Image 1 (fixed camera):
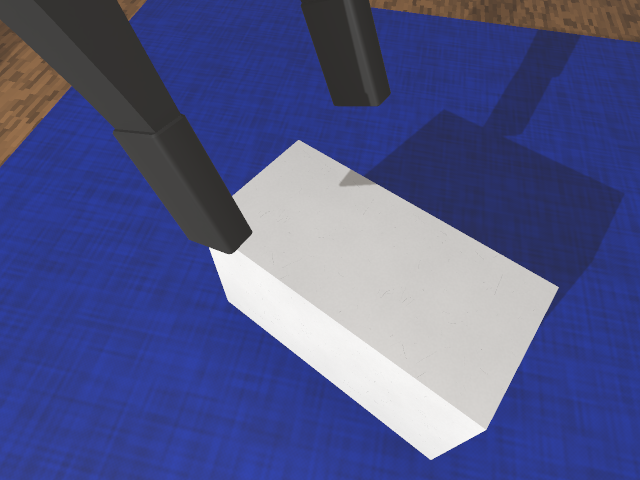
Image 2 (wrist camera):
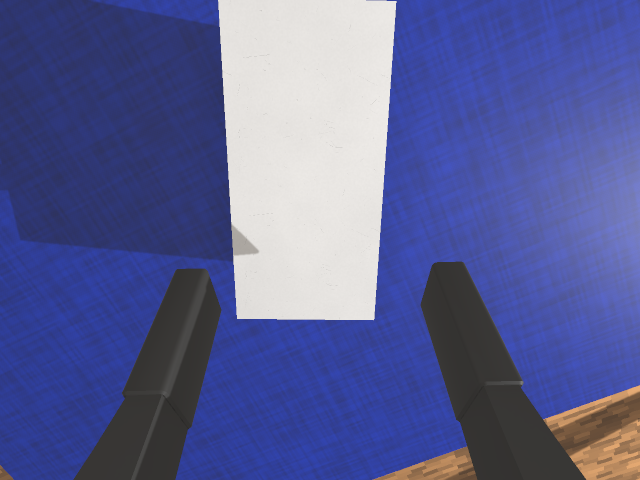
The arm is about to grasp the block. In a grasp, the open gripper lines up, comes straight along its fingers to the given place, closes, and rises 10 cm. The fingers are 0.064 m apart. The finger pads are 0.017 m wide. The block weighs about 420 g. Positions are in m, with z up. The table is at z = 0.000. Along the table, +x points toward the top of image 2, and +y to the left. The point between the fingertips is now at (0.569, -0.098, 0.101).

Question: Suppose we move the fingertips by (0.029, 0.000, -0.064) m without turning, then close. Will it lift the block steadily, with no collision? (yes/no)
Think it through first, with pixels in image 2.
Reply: Open fingertips: (251, 176) and (387, 173)
Their height above the table: 0.037 m
Way in: a finger hits the block at (232, 245).
Answer: no
